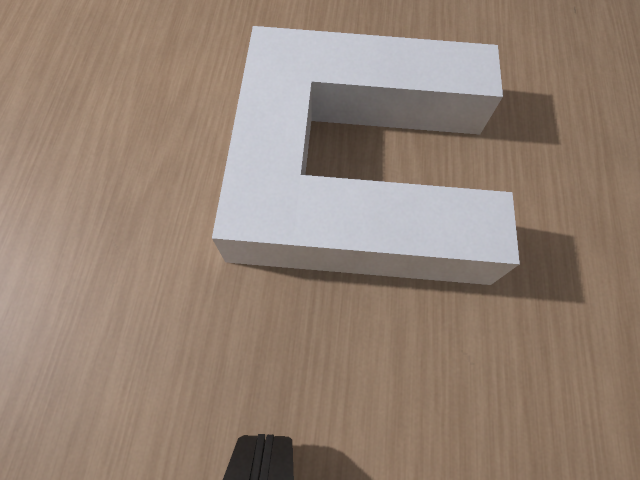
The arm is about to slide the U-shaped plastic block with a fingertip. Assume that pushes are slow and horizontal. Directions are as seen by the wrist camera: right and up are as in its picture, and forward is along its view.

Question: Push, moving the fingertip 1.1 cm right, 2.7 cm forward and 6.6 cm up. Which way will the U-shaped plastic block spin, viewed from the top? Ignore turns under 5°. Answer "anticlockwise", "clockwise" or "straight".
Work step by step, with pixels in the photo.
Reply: The push goes from [266, 446] to [315, 177].
In the photo, it goes mostly up.
The center of mass is at [350, 148]. Projected to the push's height, it's at [349, 155].
The push's line passes left of the center of mass.
Pushing up, left of the center of mass, turns it clockwise.
Answer: clockwise

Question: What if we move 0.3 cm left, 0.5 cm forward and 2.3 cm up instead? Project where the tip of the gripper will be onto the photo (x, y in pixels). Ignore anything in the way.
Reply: [255, 341]
